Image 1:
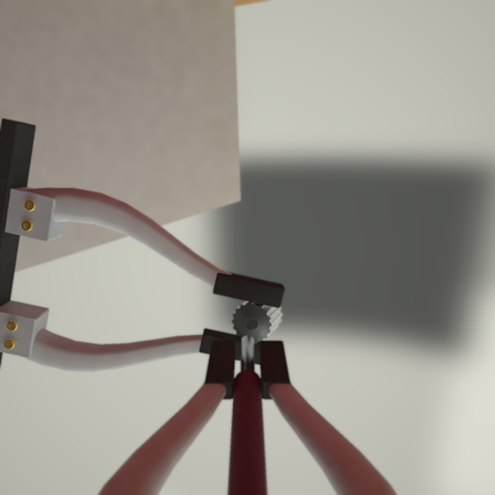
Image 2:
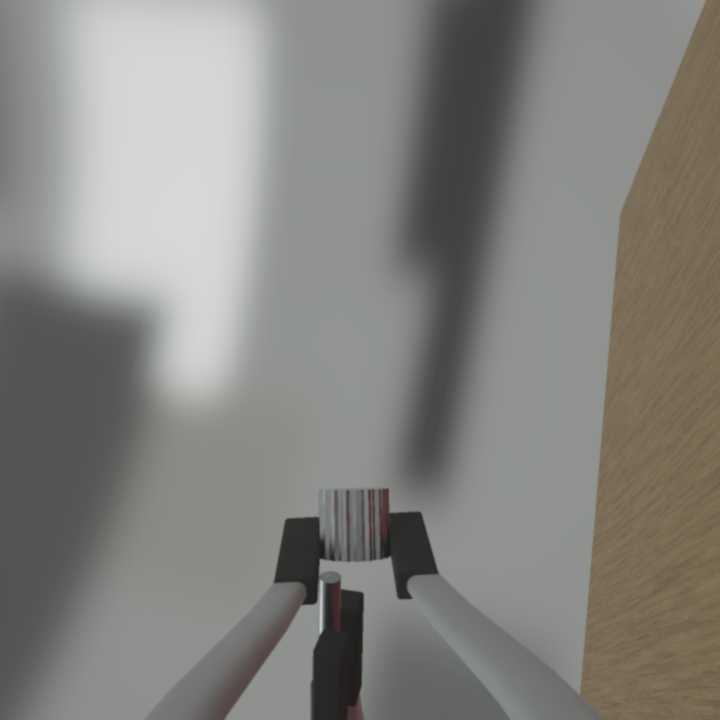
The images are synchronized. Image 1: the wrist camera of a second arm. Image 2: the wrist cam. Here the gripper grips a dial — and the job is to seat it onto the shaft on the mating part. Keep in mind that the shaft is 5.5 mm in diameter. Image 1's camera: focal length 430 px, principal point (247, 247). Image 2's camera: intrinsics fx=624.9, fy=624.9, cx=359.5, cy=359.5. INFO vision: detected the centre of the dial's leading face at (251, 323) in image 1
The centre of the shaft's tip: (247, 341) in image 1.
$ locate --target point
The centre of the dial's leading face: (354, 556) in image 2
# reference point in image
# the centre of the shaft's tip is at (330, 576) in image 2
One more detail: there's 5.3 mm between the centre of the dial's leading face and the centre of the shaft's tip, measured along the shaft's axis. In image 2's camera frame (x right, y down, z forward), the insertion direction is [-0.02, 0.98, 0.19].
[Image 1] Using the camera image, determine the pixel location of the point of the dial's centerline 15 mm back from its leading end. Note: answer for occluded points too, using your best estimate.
(262, 313)

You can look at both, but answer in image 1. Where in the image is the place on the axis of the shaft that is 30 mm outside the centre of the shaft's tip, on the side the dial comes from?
(247, 313)

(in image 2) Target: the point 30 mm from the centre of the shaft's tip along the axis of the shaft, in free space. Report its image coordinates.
(331, 462)

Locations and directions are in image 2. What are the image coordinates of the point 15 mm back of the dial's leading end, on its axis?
(353, 495)

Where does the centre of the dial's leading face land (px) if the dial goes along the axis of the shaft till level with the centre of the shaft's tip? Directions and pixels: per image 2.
(354, 576)

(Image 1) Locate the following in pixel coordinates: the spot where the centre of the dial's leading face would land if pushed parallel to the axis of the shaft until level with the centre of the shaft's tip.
(251, 328)

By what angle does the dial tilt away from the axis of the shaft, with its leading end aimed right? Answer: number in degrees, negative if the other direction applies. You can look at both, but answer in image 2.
2

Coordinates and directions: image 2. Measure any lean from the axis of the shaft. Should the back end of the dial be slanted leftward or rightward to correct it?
It should be slanted rightward.

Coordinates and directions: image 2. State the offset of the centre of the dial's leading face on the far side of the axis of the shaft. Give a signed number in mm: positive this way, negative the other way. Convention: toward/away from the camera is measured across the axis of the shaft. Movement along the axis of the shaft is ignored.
0

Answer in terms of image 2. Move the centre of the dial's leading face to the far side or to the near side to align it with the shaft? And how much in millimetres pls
0 mm

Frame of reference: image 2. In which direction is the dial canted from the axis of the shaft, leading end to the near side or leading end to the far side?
near side

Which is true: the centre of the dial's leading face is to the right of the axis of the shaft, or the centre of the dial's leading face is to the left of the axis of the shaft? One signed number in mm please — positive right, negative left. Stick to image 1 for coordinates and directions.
2

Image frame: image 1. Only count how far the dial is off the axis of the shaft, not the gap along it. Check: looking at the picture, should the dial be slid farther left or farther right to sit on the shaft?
Farther left
